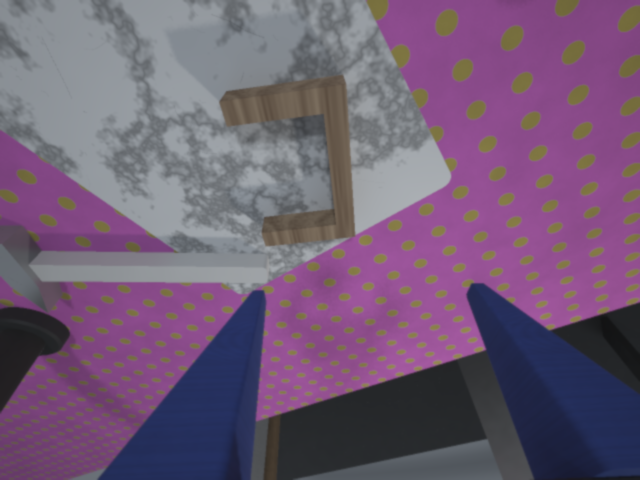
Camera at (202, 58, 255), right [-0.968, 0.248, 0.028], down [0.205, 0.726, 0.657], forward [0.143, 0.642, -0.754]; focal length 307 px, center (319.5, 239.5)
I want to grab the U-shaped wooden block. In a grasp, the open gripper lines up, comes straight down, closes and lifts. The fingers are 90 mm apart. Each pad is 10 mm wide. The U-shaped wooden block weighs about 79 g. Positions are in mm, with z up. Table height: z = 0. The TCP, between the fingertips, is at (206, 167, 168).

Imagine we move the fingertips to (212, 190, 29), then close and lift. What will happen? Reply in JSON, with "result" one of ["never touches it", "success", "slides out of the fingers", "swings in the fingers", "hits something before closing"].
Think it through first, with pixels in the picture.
Open fingertips: (286, 181) and (394, 178)
Their height above the table: 29 mm
Way in: clear.
Between the pads: nothing. They close 3 mm short of it.
Answer: {"result": "never touches it"}
